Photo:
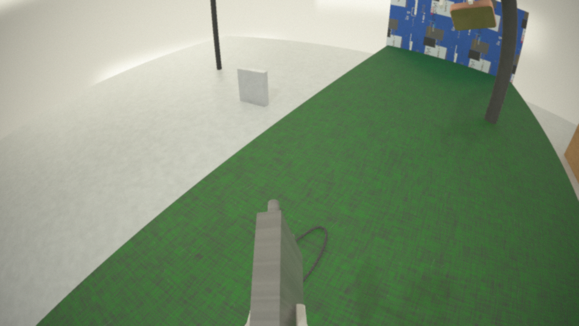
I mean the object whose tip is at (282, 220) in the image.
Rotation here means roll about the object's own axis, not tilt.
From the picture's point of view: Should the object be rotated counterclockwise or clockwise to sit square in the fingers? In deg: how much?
clockwise, 12.9°

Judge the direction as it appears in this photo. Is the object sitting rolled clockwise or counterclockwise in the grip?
counterclockwise

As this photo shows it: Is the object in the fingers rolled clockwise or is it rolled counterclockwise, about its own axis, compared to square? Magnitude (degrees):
counterclockwise, 12.9°
